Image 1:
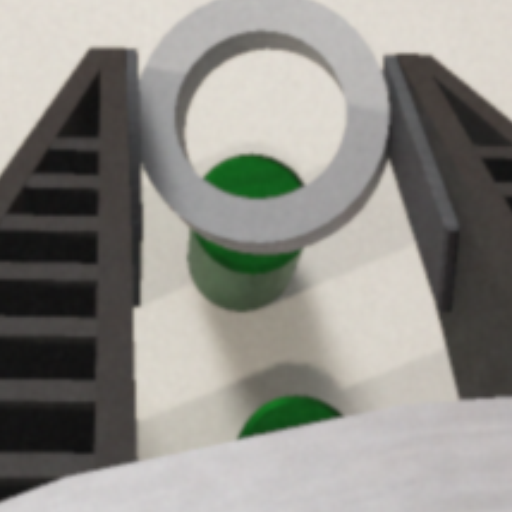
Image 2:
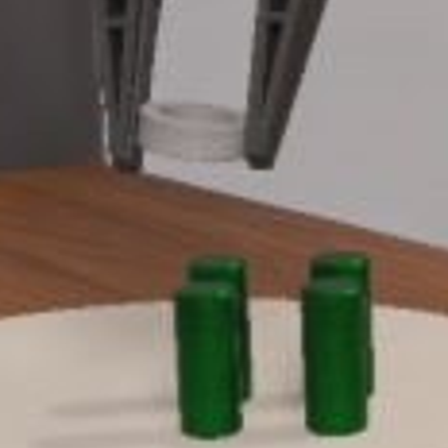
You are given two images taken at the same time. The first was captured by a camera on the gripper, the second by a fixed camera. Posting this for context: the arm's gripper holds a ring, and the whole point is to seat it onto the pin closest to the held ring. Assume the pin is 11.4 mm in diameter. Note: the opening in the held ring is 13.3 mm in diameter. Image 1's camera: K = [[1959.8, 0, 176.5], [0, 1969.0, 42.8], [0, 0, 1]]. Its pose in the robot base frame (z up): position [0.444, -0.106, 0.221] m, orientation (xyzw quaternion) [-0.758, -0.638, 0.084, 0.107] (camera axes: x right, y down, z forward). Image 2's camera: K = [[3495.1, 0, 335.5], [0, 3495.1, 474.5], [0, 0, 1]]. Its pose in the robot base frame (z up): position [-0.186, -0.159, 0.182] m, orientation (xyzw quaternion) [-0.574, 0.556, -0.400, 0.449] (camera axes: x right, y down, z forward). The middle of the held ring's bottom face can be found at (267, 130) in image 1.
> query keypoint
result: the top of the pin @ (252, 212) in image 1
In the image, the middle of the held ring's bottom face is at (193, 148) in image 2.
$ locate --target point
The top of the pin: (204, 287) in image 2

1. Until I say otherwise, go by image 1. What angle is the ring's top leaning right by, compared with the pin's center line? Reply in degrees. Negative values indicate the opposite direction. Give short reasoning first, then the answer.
Lower end at (267, 130)
10 mm back along its center line: (253, 101)
If it were straight, that would be at (274, 100)
The difference has a component of 21.1 px left
At about 13.32 px/mm, that's 21.1 / 13.32 = 1.6 mm
Its top leans asin(1.6 / 10) = 9° that way, so its lower end points right
Answer: -9
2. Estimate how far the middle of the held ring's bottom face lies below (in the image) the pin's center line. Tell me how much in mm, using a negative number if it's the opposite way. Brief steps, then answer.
Lower end at (267, 130), pin at (252, 212)
Gap along the axis ≈ 25.4 mm
Pushed straight on, it lands at (252, 192)
Its miss has a component of 19.2 px up in the image
Scale that way ≈ 10.72 px/mm
Offset = 19.2 / 10.72 = 1.8 mm
Answer: -1.8
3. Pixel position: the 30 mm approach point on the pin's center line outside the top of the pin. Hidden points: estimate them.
(270, 139)
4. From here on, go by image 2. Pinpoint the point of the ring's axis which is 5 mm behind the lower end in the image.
(196, 120)
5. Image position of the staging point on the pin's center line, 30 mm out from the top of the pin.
(195, 120)
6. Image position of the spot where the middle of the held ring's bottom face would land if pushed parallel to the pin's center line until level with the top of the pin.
(201, 290)
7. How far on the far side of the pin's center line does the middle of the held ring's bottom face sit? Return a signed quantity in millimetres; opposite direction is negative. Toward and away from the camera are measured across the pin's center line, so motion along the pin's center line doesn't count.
-1.7
